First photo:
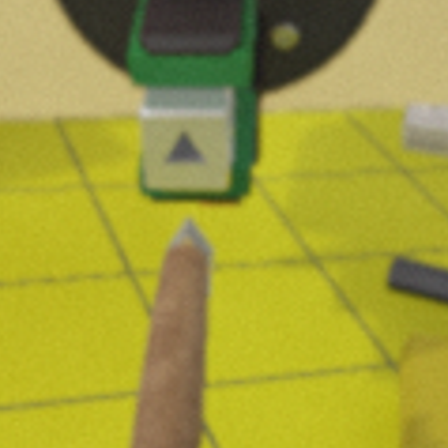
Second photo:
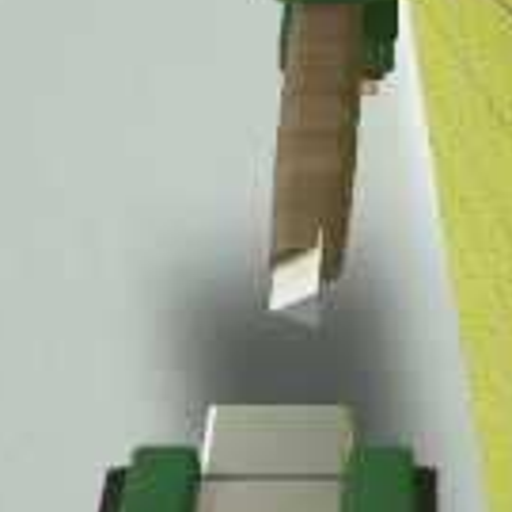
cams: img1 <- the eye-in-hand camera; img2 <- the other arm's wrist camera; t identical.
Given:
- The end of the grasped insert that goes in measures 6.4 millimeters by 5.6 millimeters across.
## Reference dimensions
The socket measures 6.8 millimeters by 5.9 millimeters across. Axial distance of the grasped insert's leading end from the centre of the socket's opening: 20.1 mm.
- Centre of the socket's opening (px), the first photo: (185, 152)
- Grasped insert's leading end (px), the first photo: (189, 237)
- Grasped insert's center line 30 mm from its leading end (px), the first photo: (172, 392)
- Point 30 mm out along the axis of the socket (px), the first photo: (169, 279)
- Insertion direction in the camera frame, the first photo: [0.02, -0.63, 0.78]
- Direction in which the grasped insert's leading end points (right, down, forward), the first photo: [0.02, -0.63, 0.78]
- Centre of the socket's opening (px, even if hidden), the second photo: (283, 444)
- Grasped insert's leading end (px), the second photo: (302, 310)
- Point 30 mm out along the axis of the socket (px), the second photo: (302, 238)
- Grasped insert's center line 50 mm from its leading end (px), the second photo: (324, 60)
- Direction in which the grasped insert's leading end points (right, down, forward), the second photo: [0.00, 0.64, -0.77]
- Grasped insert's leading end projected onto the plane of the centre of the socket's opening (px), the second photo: (290, 456)
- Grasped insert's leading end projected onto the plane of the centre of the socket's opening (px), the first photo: (198, 155)

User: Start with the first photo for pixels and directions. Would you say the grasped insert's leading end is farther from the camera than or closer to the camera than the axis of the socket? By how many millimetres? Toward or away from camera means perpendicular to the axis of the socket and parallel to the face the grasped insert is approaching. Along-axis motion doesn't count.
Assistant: 0 mm

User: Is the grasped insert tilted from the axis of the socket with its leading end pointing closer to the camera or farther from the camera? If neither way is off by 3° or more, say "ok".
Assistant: ok
